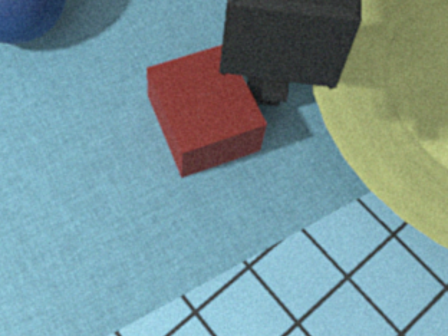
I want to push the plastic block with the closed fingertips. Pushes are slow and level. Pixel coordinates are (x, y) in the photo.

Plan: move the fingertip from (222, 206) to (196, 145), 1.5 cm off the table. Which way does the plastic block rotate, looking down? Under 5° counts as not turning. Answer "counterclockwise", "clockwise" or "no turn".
clockwise
